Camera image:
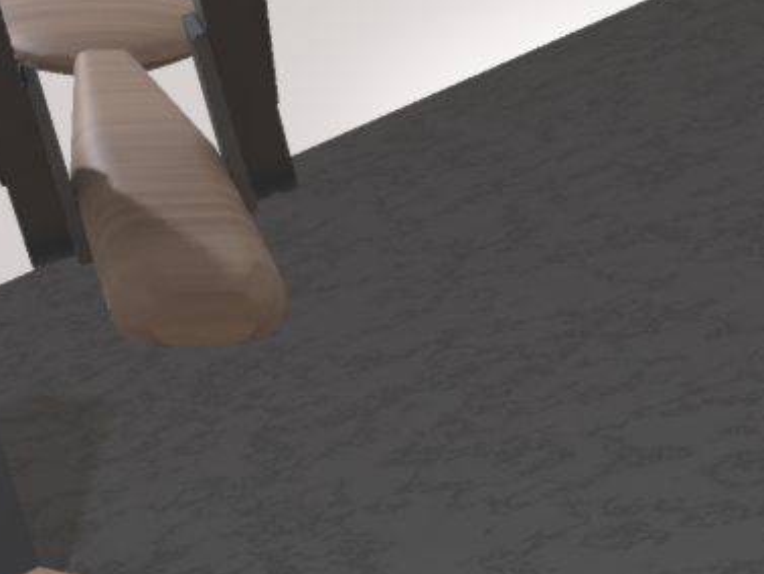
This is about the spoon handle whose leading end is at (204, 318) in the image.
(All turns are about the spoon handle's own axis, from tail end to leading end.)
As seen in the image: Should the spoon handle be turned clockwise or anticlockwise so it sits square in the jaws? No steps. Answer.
Anticlockwise
